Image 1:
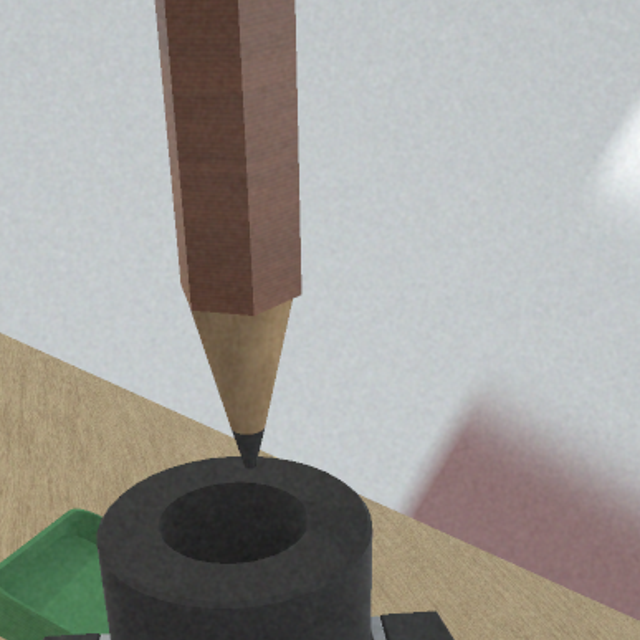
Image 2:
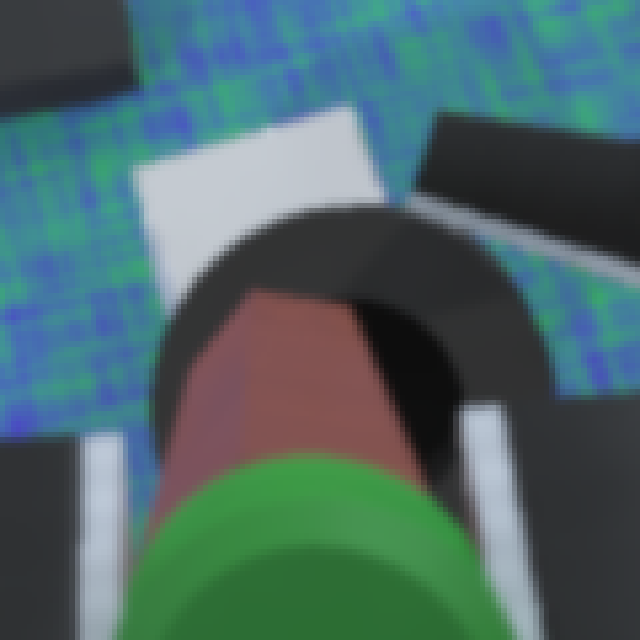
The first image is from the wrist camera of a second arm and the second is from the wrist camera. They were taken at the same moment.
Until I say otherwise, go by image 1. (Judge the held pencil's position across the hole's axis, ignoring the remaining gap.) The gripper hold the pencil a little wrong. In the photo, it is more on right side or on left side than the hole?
Right side

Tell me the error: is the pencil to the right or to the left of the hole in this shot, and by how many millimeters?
To the right, 2 millimeters

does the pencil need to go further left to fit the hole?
yes

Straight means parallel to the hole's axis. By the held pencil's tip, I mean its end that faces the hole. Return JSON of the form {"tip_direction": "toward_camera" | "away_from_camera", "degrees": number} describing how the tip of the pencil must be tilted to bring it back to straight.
{"tip_direction": "toward_camera", "degrees": 4}

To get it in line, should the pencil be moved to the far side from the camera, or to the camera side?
To the camera side, 5 mm.

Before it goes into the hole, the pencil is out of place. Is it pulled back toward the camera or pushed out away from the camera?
Pushed out
